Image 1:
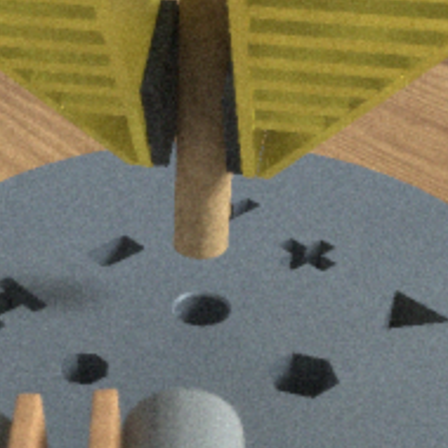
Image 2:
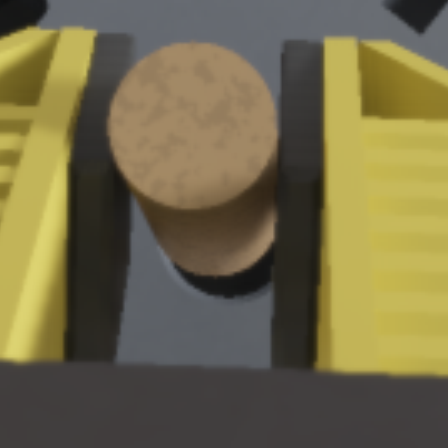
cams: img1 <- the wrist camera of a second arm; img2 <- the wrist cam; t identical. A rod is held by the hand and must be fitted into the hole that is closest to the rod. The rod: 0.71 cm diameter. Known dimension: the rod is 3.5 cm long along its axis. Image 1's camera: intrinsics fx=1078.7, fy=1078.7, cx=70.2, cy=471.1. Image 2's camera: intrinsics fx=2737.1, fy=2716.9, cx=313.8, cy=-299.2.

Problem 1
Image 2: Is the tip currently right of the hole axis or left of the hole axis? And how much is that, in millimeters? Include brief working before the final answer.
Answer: Tip at (214, 210), hole at (228, 232)
Gap along the axis ≈ 10.0 mm
Pushed straight in, it lands at (218, 227)
Its miss has a component of 10.7 px left
Scale that way ≈ 17.2 px/mm
Offset = 10.7 / 17.2 = 0.6 mm
Final answer: left, 0.6 mm
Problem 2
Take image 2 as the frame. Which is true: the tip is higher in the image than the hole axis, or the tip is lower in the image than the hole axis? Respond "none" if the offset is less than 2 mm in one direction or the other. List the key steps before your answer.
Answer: Tip at (214, 210), hole at (228, 232)
Gap along the axis ≈ 10.0 mm
Pushed straight in, it lands at (218, 227)
Its miss has a component of 4.8 px up in the image
Scale that way ≈ 17.31 px/mm
Offset = 4.8 / 17.31 = 0.3 mm
Final answer: none
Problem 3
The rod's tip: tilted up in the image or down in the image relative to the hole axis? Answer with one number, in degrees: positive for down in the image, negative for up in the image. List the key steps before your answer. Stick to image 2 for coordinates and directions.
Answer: Tip at (214, 210)
30 mm back along its center line: (196, 140)
If it were straight, that would be at (201, 142)
The difference has a component of 2.6 px up in the image
At about 22.6 px/mm, that's 2.6 / 22.6 = 0.1 mm
Its top leans asin(0.1 / 30) = 0° that way
Final answer: 0
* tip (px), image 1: (200, 244)
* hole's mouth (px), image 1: (201, 308)
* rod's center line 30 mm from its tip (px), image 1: (210, 15)
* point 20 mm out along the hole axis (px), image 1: (208, 177)
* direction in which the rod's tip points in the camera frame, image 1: [0.05, 0.72, 0.69]
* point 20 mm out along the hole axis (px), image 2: (222, 196)
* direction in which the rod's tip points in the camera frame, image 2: [-0.01, 0.28, 0.96]
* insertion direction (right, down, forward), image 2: [-0.01, 0.28, 0.96]
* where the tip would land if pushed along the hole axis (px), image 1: (197, 306)
